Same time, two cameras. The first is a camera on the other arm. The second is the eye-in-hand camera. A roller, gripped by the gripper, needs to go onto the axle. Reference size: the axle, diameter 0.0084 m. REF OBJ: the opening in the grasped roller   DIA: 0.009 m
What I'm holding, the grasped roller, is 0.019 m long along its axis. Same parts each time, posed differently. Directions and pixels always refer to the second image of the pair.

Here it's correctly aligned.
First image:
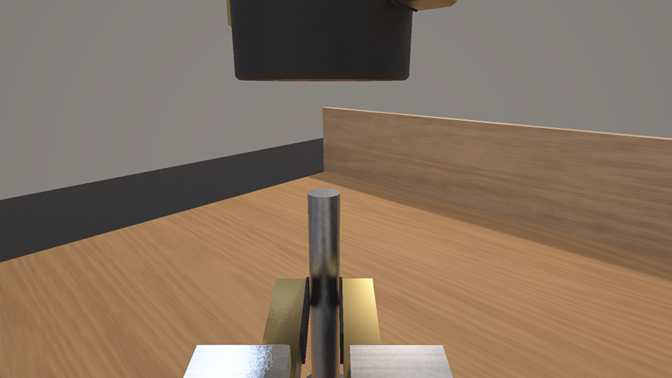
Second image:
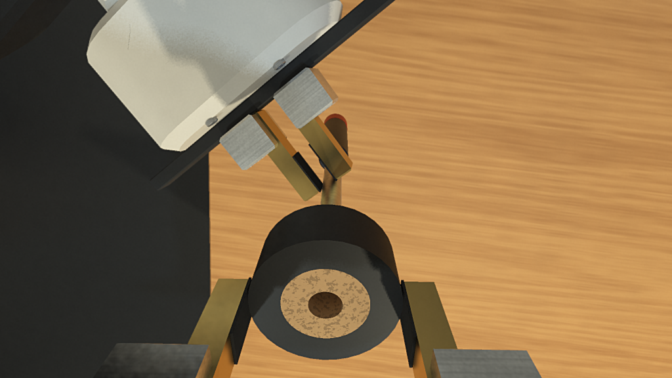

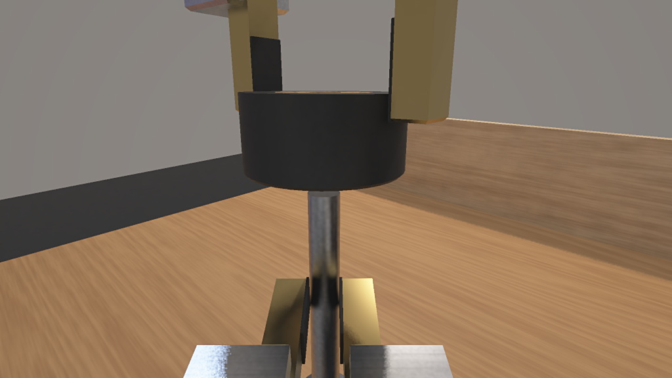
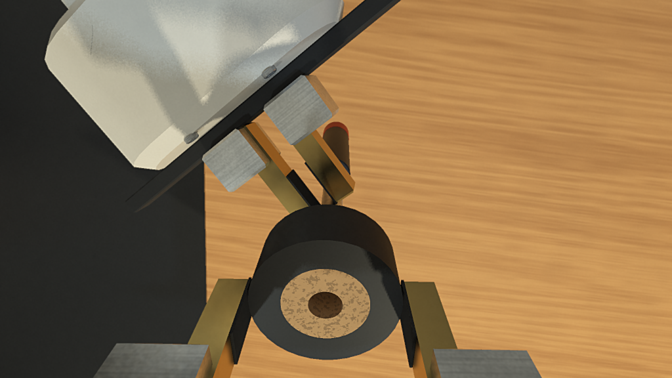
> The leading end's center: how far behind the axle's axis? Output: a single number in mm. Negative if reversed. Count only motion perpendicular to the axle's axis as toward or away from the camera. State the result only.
0.2

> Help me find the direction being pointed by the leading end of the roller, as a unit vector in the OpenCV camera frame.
[0.02, -0.43, 0.90]
